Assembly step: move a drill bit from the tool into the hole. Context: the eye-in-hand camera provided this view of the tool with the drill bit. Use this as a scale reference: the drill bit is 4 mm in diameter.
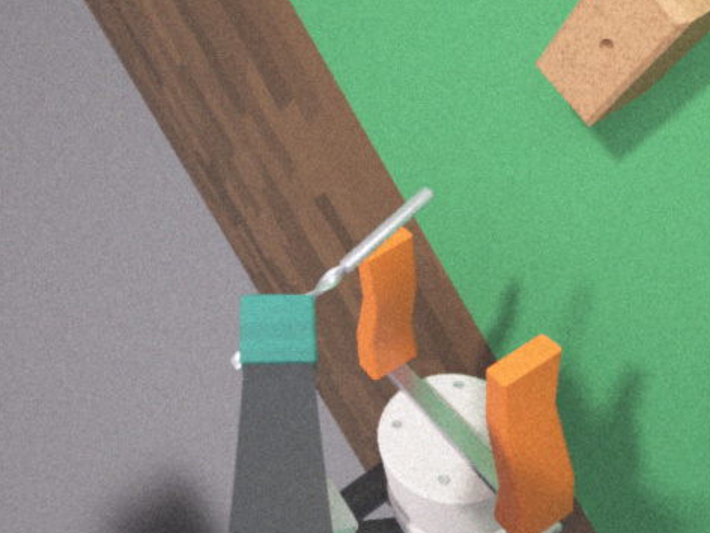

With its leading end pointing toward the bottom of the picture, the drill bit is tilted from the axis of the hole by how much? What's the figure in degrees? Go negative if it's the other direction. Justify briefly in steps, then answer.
Leading end at [429, 192]
50 mm back along its center line: [283, 321]
If it were straight, that would be at [264, 292]
The difference has a component of 34.8 px toward the bottom of the picture
At about 4.14 px/mm, that's 34.8 / 4.14 = 8.4 mm
Its rear end leans asin(8.4 / 50) = 10° that way, so its leading end points toward the top of the picture
Answer: -10
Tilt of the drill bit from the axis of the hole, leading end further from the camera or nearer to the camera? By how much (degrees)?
2° nearer
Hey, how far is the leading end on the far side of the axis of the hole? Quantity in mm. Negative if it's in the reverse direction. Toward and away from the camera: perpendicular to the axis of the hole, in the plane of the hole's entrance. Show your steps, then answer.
Leading end at [429, 192], hole at [606, 47]
Gap along the axis ≈ 71.2 mm
Pushed straight in, it lands at [630, 69]
Its miss has a component of 12.4 px nearer to the camera
Scale that way ≈ 3.46 px/mm
Offset = 12.4 / 3.46 = 3.6 mm
Answer: -3.6
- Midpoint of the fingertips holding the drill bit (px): [277, 315]
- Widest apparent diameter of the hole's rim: 17 px
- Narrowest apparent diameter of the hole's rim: 15 px
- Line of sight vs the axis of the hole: 41°
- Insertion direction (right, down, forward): [0.83, -0.53, 0.17]
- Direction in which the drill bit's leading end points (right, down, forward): [0.74, -0.66, 0.11]
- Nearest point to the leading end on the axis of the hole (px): [406, 166]
